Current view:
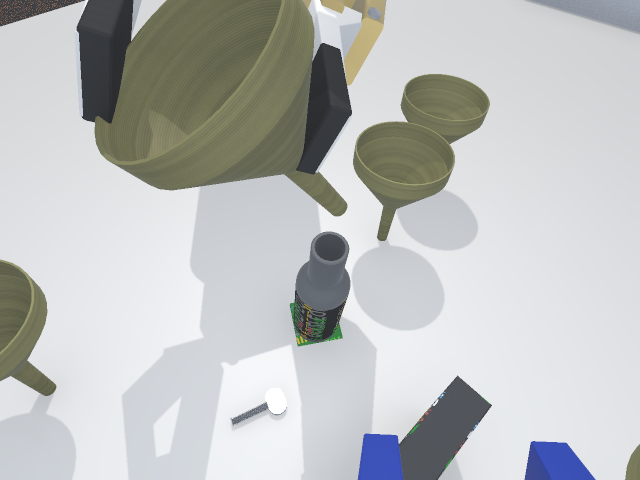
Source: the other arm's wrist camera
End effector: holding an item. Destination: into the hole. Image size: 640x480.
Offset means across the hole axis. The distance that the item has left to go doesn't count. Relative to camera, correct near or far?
Near
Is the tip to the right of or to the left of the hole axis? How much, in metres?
0.0004 m right
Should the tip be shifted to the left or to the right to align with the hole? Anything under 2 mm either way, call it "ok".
ok
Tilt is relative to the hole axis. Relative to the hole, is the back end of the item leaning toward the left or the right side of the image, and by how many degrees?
Toward the left side, 32 degrees
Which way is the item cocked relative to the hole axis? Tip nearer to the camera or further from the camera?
Further
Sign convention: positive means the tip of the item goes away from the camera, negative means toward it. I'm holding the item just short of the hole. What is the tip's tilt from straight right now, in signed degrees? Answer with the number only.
13
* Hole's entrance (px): (330, 247)
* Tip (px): (338, 208)
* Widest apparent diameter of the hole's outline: 31 px
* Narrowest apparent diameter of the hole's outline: 27 px
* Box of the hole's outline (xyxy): [314, 234, 345, 261]
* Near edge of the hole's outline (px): (327, 260)
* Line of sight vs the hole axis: 31°
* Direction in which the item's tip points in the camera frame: [0.49, 0.38, 0.78]
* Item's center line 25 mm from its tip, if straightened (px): (348, 158)
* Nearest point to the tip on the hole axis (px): (336, 216)
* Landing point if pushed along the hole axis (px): (332, 239)
